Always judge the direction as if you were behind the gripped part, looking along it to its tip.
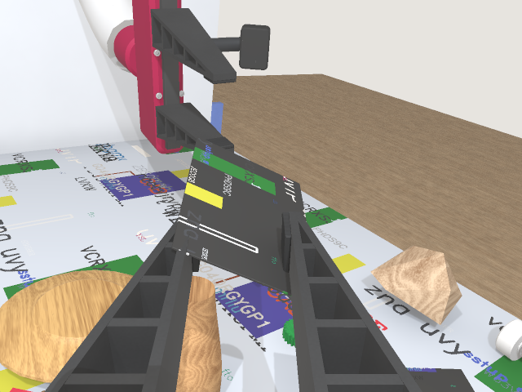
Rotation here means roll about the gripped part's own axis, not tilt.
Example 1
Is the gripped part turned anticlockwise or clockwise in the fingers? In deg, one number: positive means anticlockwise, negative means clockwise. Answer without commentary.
-26
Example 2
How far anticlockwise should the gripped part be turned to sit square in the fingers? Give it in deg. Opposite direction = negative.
26
